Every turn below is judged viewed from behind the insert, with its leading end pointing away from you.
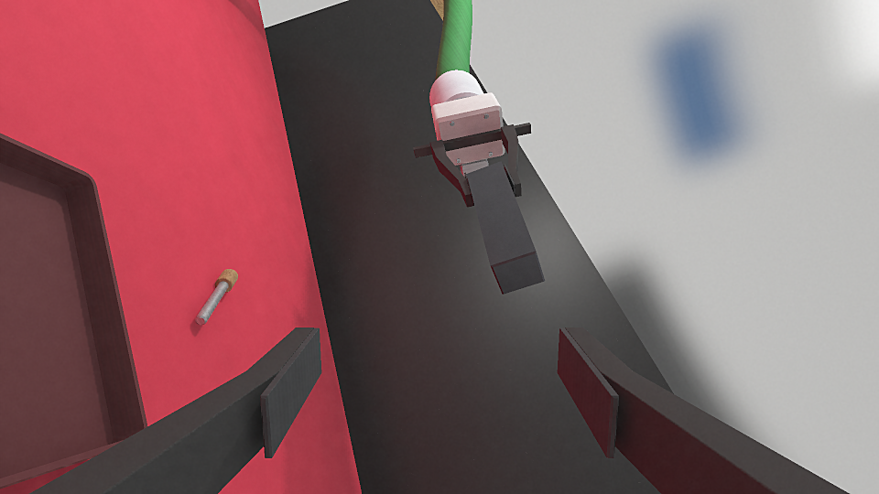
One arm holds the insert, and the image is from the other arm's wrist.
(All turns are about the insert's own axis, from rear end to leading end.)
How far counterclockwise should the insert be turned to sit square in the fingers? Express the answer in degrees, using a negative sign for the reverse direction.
+11
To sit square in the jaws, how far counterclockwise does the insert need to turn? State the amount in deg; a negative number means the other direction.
+11
